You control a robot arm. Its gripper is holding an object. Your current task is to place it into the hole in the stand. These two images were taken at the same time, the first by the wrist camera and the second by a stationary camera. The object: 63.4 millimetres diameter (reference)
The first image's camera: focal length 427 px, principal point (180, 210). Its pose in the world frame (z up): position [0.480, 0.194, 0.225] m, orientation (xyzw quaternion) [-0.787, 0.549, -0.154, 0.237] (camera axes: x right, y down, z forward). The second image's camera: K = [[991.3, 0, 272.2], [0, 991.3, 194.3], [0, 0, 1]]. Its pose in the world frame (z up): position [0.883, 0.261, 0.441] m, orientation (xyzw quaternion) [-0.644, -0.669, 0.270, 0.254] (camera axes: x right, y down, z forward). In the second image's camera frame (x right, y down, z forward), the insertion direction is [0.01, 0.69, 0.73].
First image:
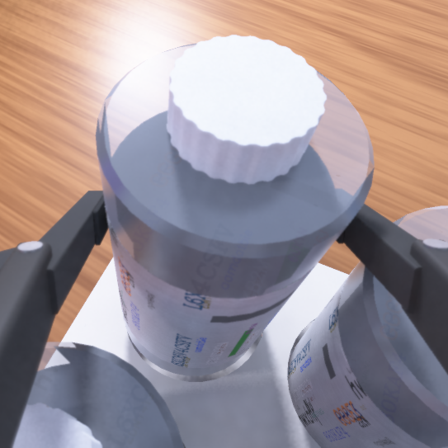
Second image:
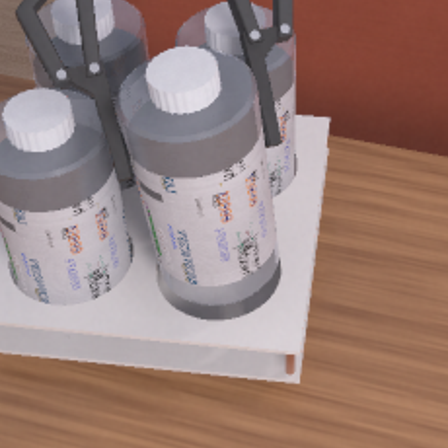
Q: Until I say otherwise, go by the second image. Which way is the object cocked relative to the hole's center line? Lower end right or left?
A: right

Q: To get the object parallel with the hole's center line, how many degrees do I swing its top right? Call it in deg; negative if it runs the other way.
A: 5

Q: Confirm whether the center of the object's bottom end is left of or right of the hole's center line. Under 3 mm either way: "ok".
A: ok

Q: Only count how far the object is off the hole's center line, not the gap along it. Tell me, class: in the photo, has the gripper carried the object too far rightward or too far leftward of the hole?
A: It has carried it too far rightward.

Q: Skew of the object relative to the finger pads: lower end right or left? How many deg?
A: 5° right

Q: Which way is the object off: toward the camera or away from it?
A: Away from the camera, 1.3 mm.

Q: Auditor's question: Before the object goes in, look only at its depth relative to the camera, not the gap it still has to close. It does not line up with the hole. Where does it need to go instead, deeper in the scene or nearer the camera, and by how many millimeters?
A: Nearer the camera, 1.3 mm
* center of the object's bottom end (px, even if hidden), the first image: (191, 304)
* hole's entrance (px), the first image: (194, 307)
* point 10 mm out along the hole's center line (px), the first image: (194, 299)
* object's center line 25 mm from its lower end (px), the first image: (196, 284)
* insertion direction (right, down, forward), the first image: [0.02, 0.54, 0.84]
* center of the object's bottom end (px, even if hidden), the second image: (220, 259)
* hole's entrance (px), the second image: (218, 269)
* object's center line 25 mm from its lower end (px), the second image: (213, 228)
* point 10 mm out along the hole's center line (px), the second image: (217, 257)
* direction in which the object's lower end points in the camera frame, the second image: [0.09, 0.68, 0.73]
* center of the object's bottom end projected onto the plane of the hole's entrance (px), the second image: (220, 267)
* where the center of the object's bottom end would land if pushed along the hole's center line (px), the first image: (191, 309)
